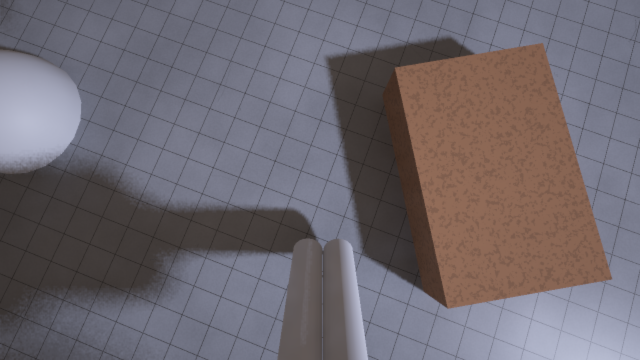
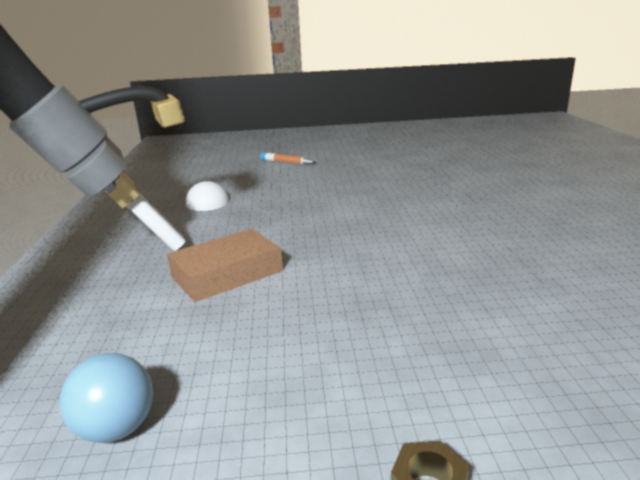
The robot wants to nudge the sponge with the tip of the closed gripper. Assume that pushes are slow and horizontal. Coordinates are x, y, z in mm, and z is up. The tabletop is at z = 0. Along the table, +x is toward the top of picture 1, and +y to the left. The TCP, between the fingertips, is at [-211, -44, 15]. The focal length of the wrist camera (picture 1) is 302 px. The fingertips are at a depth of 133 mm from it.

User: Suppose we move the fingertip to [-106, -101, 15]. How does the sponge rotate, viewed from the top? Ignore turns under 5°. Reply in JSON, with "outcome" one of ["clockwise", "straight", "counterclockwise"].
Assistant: {"outcome": "clockwise"}
